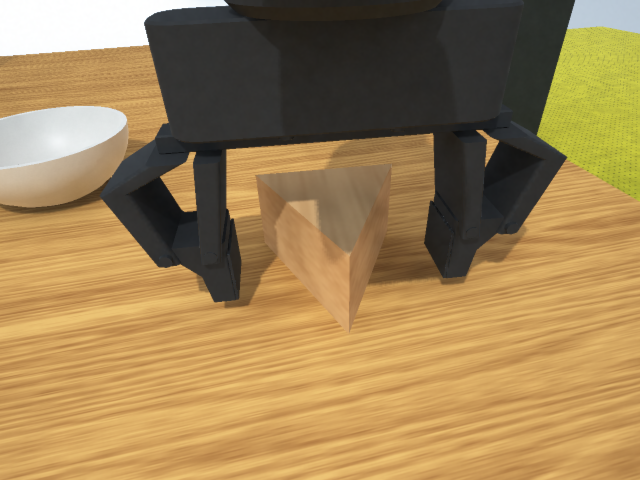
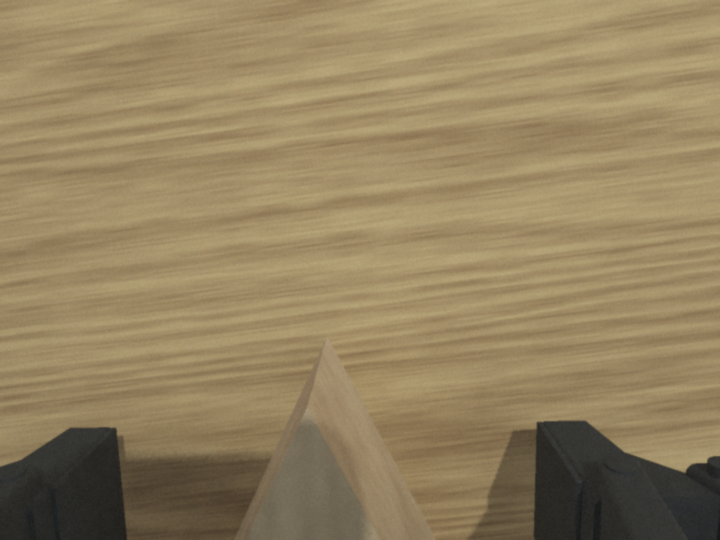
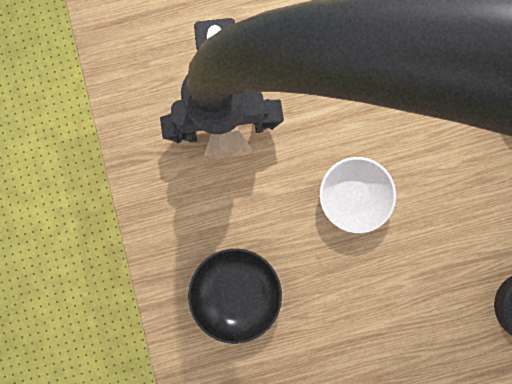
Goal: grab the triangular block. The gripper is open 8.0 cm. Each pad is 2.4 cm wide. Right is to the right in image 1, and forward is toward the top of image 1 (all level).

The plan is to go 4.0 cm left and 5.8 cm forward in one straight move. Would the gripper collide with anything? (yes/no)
yes
